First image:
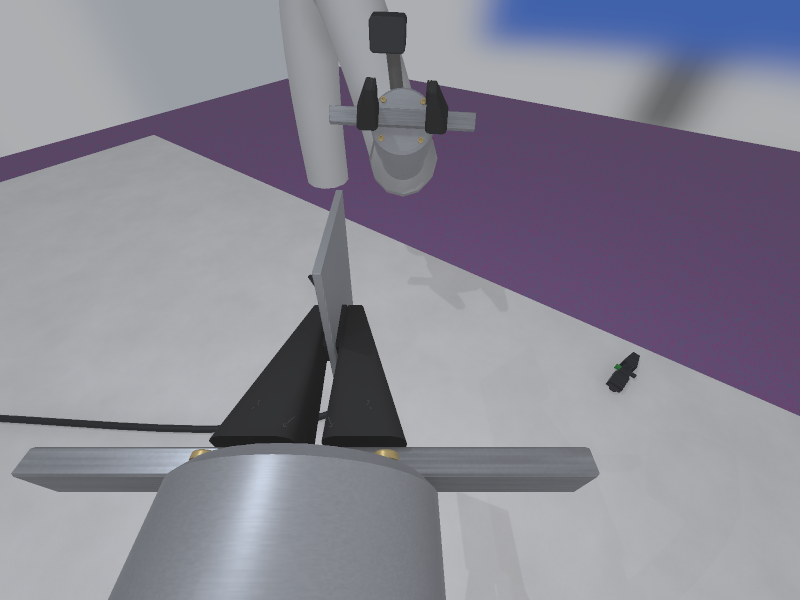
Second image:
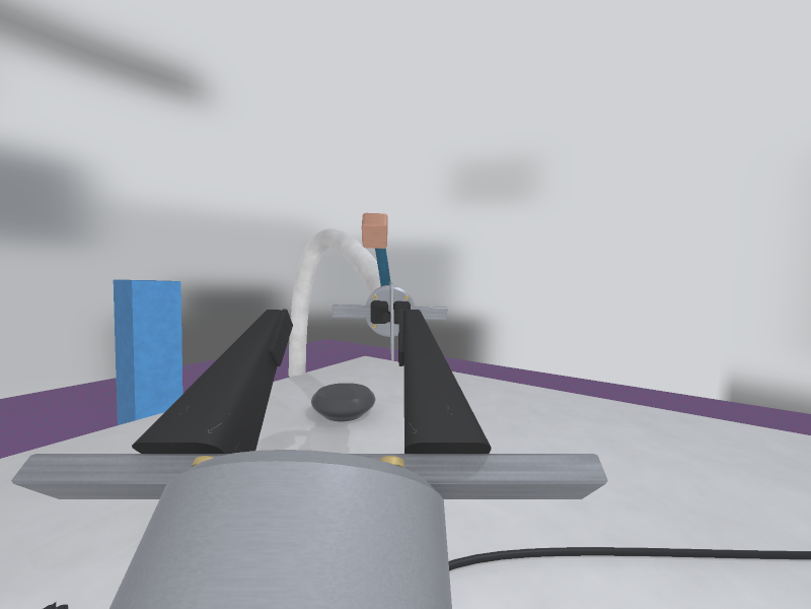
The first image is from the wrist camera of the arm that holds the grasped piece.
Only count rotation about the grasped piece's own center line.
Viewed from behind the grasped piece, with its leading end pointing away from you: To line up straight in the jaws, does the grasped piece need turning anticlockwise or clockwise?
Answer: anticlockwise
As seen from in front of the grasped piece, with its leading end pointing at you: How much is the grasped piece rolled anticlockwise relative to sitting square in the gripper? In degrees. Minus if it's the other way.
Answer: 2.0
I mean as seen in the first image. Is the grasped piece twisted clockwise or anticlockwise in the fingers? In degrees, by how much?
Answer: clockwise, 2.0°
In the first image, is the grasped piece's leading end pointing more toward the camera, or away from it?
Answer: away
